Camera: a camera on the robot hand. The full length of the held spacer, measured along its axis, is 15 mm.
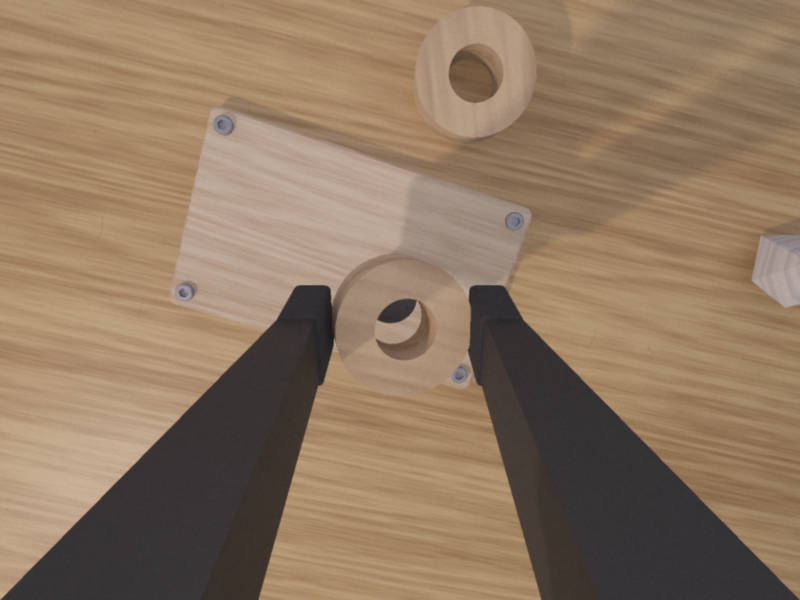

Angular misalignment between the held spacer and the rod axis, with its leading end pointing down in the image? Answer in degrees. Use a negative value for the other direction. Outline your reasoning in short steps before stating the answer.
Leading end at [393, 316]
10 mm back along its center line: [401, 324]
If it were straight, that would be at [393, 325]
The difference has a component of 0.3 px up in the image
At about 3.72 px/mm, that's 0.3 / 3.72 = 0.1 mm
Its back end leans asin(0.1 / 10) = 1° that way, so its leading end points down in the image
Answer: 1

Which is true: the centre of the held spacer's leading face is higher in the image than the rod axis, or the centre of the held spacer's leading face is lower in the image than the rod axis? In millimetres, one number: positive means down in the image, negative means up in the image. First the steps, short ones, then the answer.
Leading end at [393, 316], rod at [390, 297]
Gap along the axis ≈ 3.6 mm
Pushed straight on, it lands at [393, 313]
Its miss has a component of 15.9 px down in the image
Scale that way ≈ 3.4 px/mm
Offset = 15.9 / 3.4 = 4.7 mm
Answer: 4.7

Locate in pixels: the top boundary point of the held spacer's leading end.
[393, 253]

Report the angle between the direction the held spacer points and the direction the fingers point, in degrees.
17°

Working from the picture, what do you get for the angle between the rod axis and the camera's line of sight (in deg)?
11°

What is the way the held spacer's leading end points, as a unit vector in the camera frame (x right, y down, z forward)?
[-0.21, -0.19, 0.96]

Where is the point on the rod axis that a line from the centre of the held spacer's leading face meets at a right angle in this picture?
[390, 300]
